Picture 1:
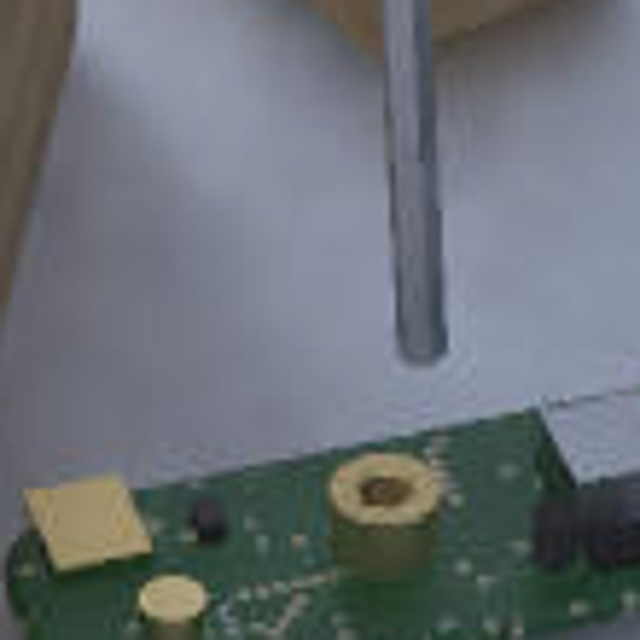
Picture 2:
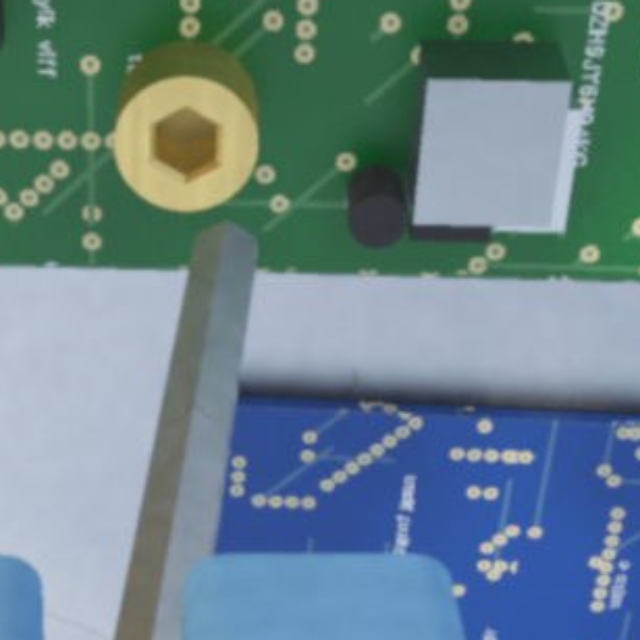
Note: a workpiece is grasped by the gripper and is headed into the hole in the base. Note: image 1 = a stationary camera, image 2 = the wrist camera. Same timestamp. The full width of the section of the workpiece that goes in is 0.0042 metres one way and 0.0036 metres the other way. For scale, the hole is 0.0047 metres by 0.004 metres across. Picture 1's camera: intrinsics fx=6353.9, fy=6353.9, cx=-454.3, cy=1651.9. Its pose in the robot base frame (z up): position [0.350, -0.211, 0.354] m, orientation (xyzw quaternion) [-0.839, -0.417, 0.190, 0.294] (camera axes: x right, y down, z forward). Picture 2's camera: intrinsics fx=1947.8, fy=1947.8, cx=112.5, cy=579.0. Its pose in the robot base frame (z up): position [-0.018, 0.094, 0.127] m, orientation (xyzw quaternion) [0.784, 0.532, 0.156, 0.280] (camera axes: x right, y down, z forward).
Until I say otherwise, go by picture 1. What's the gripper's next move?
Tilt the workpiece's rear end 4° right, pivoting on its tip. Shift the workpiece 0.0027 m left and 0.0006 m closer to the camera. Then push it straight in.
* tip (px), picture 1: (422, 354)
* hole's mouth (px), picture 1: (385, 488)
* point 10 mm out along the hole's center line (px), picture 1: (388, 393)
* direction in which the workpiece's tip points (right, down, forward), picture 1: [0.15, 0.64, 0.76]
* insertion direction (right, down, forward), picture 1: [0.07, 0.65, 0.76]
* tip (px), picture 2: (226, 249)
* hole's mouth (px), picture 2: (185, 145)
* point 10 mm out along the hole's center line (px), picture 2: (181, 215)
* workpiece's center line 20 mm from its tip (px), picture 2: (194, 429)
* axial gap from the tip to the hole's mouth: 0.0137 m
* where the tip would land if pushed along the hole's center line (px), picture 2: (227, 151)
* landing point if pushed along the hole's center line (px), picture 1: (418, 485)
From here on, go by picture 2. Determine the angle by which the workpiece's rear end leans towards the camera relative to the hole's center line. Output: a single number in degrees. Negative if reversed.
0
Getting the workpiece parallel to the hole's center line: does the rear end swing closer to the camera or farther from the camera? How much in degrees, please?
0°
